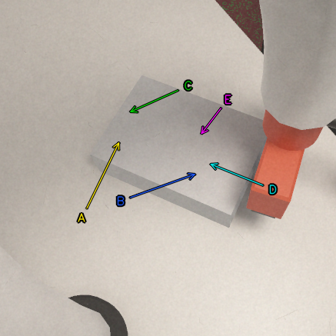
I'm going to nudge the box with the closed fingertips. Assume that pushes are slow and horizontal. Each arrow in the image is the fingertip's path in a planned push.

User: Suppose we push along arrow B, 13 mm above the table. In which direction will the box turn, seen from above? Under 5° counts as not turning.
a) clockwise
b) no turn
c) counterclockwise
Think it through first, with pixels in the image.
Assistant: The push goes from [130, 197] to [194, 174].
In the image, it goes mostly right.
The center of mass is at [183, 148].
The push's line passes below the center of mass.
Pushing right, below the center of mass, turns it counterclockwise.
Answer: c
